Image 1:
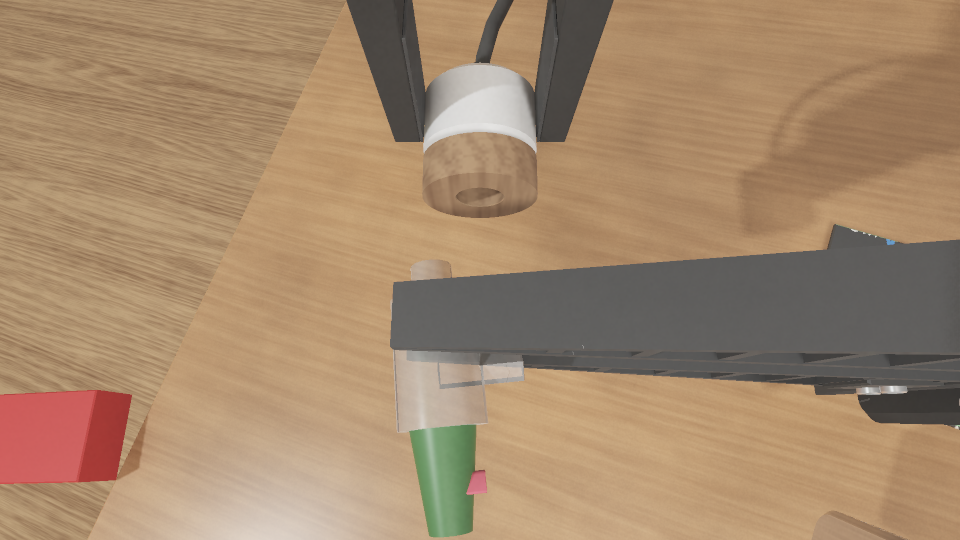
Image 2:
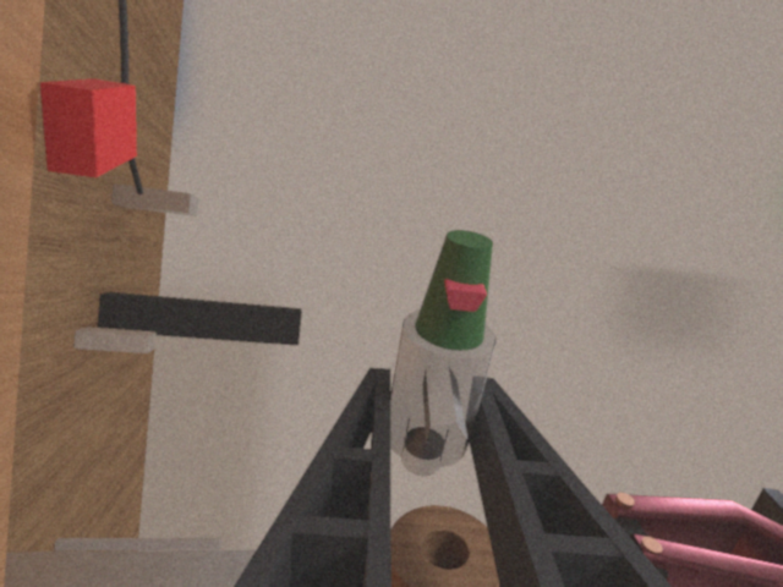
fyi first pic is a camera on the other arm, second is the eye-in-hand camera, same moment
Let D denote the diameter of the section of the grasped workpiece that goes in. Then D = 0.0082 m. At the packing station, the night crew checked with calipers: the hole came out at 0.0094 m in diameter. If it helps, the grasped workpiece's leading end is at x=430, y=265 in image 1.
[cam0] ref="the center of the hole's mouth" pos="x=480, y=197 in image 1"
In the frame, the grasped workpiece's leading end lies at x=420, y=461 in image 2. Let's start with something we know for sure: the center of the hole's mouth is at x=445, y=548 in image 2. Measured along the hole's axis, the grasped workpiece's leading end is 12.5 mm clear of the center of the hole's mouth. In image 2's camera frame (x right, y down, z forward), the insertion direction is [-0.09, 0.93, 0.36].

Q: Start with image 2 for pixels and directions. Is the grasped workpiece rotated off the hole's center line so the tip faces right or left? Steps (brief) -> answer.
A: Tip at x=420, y=461
30 mm back along its center line: x=447, y=339
If it were straight, that would be at x=438, y=330
The difference has a component of 10.1 px right
At about 5.49 px/mm, that's 10.1 / 5.49 = 1.8 mm
Its tail end leans asin(1.8 / 30) = 3° that way, so its tip points left
Answer: left

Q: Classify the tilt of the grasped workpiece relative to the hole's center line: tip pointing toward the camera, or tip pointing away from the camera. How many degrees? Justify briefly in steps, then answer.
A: If it were straight, the grasped workpiece would be seen about 51° from end-on
It's seen about 46° from end-on
Its tail end leans 51 - 46 = 5° toward the camera, so its tip points away from the camera
Answer: away, 5°

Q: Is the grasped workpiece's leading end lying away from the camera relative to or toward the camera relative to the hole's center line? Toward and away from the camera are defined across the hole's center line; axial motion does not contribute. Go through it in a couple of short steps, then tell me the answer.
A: Image 2: tip at x=420, y=461, hole at x=445, y=548
Image 1: tip at x=430, y=265, hole at x=480, y=197
Let g be the gap along the axis, d the offset away from image 2's camera, and s the offset to the right in image 2
s ≈ -7.6 mm
In image 2 it looks 14.7 mm out along the axis: 0.69 g + 0.72 d + 0.03 s = 14.7
In image 1 it looks 13.8 mm out along the axis: 0.92 g - 0.07 d - 0.38 s = 13.8
Solving: g = 12.5 mm, d = 8.7 mm
Answer: away
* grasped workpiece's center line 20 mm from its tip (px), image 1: x=438, y=364
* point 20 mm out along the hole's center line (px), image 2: x=459, y=467
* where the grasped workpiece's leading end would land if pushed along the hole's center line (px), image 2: x=413, y=508
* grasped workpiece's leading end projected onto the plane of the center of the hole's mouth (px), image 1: x=432, y=208

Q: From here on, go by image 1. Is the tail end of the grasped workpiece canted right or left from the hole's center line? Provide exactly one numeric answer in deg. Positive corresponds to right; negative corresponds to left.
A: 6
